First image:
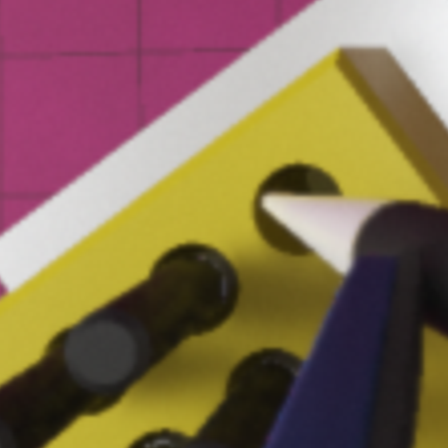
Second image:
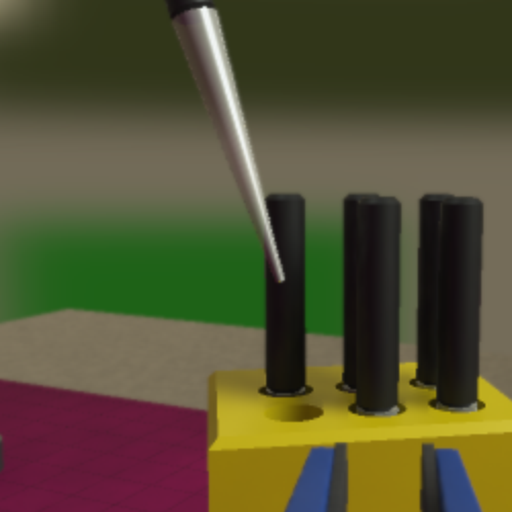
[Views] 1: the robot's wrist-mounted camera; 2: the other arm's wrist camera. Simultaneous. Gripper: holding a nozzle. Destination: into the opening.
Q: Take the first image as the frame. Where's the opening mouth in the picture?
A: [298, 209]
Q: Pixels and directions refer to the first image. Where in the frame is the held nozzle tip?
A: [271, 201]
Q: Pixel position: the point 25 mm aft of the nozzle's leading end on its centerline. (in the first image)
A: [333, 226]
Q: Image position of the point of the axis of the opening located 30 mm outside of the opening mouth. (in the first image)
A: [251, 243]
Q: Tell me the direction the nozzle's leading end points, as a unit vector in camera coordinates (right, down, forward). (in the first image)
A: [-0.35, 0.07, 0.93]
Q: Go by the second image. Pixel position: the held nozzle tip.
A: [280, 282]
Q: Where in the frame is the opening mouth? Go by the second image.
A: [293, 412]
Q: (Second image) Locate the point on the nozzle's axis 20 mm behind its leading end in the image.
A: [242, 163]
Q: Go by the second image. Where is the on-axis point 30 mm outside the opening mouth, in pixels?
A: [292, 234]
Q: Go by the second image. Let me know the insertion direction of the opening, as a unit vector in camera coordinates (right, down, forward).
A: [-0.01, 0.99, 0.15]
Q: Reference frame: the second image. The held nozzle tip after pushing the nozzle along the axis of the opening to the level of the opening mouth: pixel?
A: [281, 417]
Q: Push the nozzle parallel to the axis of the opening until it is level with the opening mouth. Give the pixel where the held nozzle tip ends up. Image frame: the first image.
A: [303, 181]
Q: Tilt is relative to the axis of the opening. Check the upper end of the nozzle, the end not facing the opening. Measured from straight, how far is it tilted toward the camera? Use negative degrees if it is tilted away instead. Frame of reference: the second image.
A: -10°
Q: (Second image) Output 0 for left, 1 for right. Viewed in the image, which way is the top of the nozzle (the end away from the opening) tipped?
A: 0
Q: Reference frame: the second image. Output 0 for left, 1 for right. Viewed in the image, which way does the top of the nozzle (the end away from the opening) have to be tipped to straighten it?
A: 1
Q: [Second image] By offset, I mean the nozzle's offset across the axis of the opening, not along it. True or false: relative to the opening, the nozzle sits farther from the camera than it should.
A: False
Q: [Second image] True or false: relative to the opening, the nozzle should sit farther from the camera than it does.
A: True
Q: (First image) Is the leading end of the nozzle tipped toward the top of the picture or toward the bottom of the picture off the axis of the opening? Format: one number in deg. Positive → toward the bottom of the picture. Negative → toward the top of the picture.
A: +1
